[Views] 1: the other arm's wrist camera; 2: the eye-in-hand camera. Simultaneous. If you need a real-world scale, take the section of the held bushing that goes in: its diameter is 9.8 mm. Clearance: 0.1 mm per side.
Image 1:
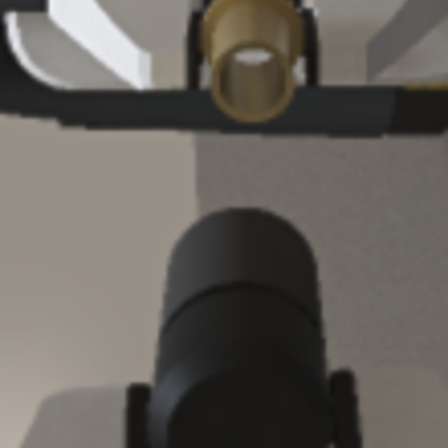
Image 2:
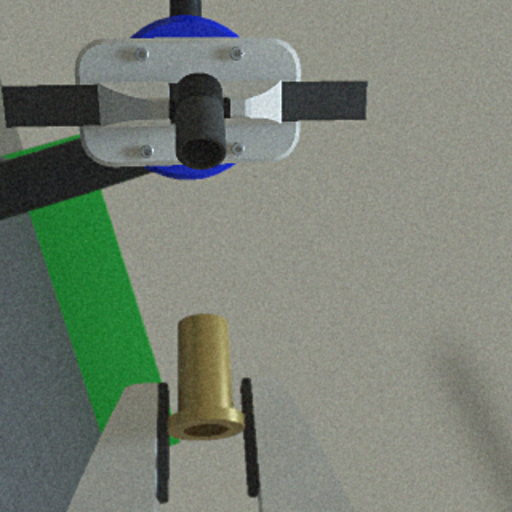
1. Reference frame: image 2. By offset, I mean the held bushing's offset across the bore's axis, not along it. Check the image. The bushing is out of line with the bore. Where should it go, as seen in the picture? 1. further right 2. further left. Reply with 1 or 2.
1

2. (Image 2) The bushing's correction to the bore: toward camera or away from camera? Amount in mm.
Away from camera, 2 mm.

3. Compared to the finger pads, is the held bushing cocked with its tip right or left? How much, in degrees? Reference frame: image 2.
0°
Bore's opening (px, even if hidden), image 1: (242, 275)
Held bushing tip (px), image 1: (252, 82)
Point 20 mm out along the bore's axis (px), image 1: (243, 182)
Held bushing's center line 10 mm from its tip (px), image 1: (252, 56)
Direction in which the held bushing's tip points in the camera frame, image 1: [0.02, 0.23, -0.97]
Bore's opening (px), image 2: (201, 153)
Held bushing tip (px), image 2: (202, 325)
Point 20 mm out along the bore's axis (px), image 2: (203, 219)
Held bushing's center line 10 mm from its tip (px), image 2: (204, 375)
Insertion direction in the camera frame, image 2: [-0.07, -0.81, 0.58]
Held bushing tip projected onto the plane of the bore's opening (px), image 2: (197, 149)
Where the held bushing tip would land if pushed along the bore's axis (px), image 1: (253, 257)

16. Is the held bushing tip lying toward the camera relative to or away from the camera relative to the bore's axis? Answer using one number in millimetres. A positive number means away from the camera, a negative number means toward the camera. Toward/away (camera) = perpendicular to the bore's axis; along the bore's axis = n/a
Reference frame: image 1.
-2

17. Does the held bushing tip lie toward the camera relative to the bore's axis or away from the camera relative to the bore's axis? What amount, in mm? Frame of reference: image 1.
Toward, 2 mm

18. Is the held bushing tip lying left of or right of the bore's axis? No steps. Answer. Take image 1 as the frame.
Right

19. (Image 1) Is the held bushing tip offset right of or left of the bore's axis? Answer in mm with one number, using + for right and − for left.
1
